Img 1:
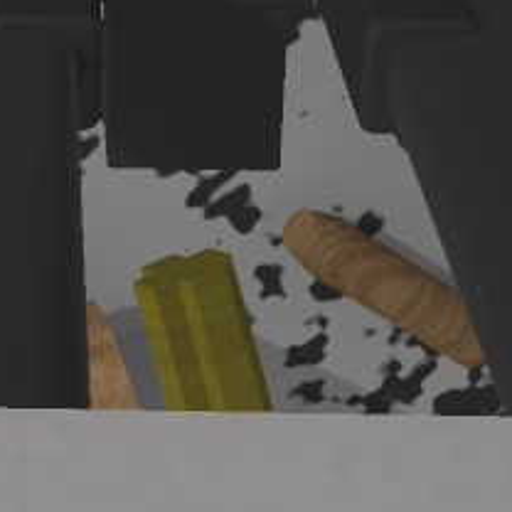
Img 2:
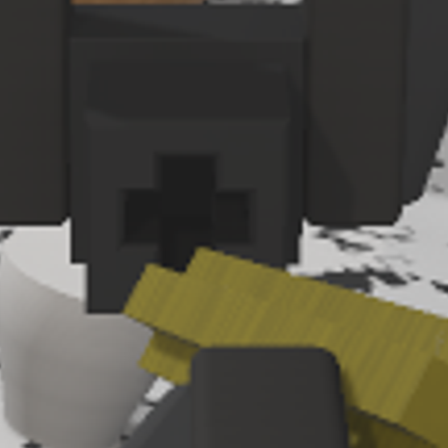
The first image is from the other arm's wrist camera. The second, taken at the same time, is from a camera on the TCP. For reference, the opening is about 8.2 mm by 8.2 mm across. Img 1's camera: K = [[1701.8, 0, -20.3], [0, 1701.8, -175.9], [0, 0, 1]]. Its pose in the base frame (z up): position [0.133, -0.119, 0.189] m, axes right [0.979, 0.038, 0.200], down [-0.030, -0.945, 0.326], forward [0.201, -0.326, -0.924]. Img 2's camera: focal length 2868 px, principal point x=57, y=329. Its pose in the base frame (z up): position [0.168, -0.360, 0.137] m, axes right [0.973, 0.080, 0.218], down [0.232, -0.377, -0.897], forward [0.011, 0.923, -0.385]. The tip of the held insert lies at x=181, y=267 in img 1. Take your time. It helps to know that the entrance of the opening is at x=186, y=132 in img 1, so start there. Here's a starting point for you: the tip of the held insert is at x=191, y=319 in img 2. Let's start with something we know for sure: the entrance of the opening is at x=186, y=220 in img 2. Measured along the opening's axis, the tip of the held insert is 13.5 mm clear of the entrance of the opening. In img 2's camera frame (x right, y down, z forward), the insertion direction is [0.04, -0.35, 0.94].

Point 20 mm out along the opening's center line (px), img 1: x=178, y=347
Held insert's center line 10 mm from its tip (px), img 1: x=212, y=381
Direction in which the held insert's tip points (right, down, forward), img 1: [-0.27, -0.96, -0.04]
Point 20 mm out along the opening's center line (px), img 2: x=188, y=330
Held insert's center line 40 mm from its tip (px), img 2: x=429, y=408
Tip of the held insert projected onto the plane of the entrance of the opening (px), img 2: x=190, y=245
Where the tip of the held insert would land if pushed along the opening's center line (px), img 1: x=187, y=122
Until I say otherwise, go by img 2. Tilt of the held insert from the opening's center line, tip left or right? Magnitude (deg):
Left, 16°
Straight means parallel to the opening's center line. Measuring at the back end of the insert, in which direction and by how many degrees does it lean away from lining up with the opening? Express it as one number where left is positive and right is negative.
-16°
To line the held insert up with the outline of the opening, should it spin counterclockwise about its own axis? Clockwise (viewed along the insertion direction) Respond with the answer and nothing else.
Yes
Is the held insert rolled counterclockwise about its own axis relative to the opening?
No
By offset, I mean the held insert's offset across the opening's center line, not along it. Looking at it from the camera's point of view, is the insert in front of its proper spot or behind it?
behind
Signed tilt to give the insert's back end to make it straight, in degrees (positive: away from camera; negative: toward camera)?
+14°
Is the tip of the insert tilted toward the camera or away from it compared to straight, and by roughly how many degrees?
Away from the camera, 14°
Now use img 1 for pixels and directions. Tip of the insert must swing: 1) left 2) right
2
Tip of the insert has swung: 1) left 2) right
1
